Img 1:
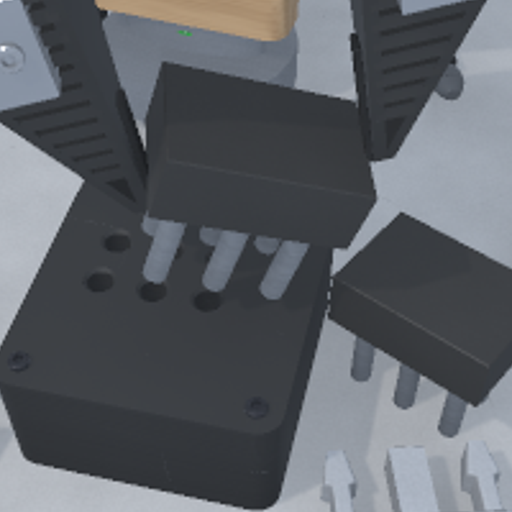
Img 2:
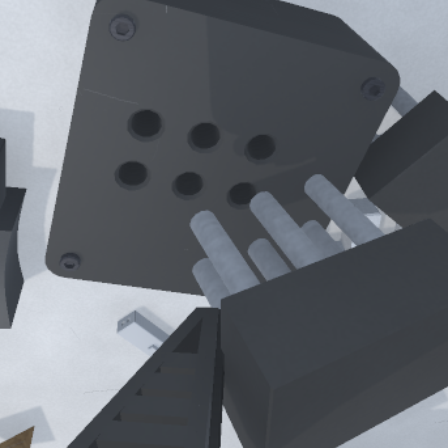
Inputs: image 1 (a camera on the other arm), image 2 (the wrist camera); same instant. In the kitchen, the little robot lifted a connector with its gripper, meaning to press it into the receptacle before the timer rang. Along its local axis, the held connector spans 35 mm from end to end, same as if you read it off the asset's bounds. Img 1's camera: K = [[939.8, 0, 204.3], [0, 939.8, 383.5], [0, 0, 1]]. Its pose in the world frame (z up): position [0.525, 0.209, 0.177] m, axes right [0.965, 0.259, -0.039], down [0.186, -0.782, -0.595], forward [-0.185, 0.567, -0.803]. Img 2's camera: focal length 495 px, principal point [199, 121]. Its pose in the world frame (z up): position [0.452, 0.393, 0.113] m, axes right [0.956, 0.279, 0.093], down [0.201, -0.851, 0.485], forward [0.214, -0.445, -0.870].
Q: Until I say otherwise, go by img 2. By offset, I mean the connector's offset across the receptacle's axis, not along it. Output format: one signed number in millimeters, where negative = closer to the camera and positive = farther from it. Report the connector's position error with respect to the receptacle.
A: 10.2
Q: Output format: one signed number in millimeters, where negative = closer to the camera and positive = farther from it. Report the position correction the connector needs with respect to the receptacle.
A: -10.2
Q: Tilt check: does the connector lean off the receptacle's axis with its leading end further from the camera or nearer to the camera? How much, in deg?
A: nearer, 6 degrees
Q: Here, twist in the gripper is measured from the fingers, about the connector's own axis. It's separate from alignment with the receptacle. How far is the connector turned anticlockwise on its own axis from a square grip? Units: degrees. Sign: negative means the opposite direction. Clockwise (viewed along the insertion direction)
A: -1
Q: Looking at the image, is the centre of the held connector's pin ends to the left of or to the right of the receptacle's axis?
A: right
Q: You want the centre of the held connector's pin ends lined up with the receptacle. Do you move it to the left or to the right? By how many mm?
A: left, 9.1 mm
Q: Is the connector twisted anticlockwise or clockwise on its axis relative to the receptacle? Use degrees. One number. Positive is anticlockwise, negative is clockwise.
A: +18
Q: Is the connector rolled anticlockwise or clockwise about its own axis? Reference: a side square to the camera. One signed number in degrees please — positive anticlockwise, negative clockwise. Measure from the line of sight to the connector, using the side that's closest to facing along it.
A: -29
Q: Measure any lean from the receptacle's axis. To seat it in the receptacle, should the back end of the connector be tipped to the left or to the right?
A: left
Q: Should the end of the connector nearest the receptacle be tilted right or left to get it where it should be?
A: right
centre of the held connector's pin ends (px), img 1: [212, 258]
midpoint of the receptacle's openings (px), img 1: [161, 269]
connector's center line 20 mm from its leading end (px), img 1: [242, 188]
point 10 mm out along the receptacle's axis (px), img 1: [157, 235]
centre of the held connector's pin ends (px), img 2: [259, 225]
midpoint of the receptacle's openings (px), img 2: [197, 162]
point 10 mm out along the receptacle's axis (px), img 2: [202, 192]
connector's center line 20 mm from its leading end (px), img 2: [320, 304]
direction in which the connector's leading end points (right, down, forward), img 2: [-0.40, -0.48, 0.78]
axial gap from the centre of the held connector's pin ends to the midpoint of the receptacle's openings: 10.7 mm
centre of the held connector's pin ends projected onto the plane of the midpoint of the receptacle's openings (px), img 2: [249, 191]
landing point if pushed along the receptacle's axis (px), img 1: [213, 294]
